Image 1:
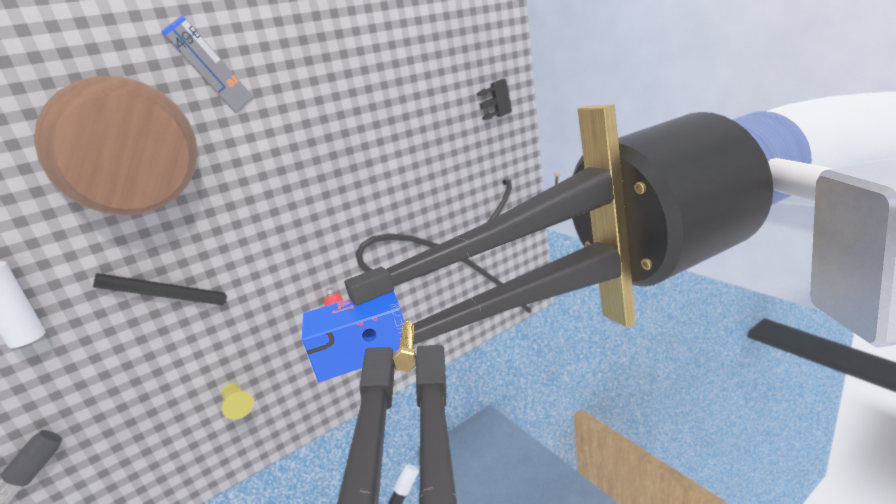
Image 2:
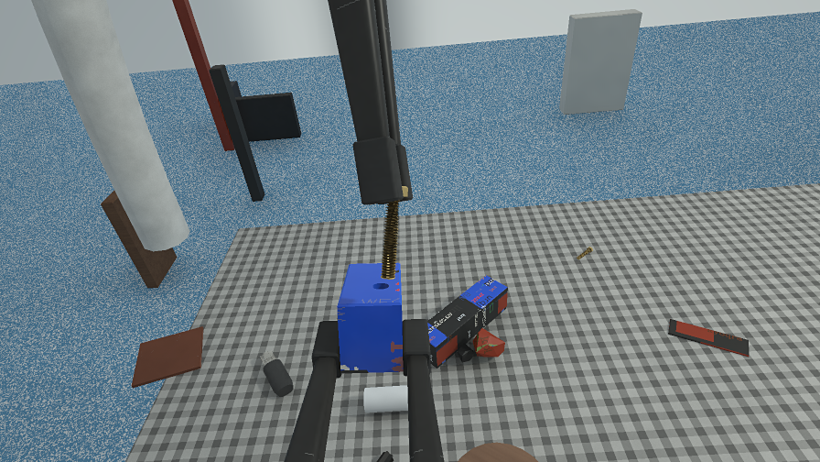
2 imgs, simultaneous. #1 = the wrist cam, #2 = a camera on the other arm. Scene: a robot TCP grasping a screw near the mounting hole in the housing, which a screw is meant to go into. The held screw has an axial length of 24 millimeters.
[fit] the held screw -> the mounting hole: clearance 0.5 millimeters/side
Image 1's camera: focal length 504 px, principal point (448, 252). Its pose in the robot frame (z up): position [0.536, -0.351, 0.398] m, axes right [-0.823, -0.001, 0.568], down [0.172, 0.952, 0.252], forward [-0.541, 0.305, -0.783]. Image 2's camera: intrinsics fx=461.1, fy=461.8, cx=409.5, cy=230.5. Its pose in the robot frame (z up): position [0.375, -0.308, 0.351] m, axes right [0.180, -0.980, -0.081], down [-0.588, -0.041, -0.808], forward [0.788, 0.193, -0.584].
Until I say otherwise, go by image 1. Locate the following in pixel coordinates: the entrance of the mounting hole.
(369, 335)

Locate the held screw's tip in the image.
(408, 326)

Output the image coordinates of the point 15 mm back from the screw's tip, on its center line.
(406, 347)

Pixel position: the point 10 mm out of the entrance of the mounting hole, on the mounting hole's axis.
(372, 349)

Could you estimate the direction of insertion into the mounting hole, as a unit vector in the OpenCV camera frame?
[-0.24, -0.30, 0.92]

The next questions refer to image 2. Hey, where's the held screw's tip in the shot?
(387, 278)

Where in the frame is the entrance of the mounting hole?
(380, 286)

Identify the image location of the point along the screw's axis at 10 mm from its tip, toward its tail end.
(390, 240)

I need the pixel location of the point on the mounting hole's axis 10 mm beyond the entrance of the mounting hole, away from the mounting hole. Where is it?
(379, 253)

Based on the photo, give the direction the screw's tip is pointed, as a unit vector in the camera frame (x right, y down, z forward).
[-0.07, 0.99, 0.08]

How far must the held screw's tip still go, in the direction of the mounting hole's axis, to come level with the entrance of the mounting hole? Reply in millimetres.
7.4 mm

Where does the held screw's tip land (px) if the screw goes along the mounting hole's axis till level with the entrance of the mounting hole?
(388, 304)

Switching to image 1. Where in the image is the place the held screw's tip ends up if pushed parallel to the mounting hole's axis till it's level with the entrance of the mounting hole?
(404, 316)

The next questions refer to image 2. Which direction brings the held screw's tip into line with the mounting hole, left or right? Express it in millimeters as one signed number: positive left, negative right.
2.1

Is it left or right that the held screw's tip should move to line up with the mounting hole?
Left

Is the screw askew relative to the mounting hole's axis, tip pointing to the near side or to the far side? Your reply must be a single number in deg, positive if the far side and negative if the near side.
-11

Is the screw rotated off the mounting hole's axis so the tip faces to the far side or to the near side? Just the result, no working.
Near side

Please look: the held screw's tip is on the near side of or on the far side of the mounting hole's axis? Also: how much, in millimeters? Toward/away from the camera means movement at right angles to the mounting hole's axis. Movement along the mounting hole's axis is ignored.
12.9 mm to the near side

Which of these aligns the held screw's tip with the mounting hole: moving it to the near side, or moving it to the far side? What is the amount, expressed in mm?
12.9 mm to the far side

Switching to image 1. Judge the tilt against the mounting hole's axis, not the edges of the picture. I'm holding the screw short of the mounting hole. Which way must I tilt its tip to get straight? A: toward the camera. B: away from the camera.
A

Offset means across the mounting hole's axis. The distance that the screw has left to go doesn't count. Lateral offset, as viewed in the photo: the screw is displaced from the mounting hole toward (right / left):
Right
